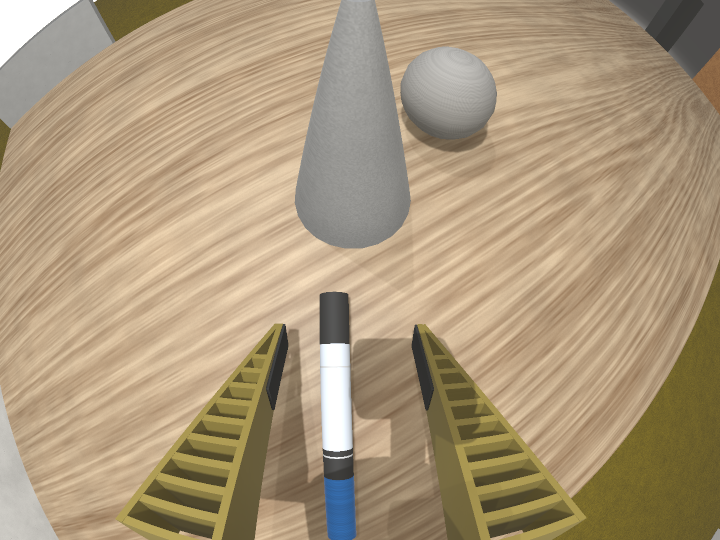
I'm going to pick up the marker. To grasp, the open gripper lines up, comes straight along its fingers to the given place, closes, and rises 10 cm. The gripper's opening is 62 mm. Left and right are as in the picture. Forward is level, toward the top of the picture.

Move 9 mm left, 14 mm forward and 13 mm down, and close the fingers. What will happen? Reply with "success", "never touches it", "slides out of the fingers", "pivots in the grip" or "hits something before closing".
success

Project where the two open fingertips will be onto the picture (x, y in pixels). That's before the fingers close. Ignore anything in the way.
(277, 311) and (391, 312)
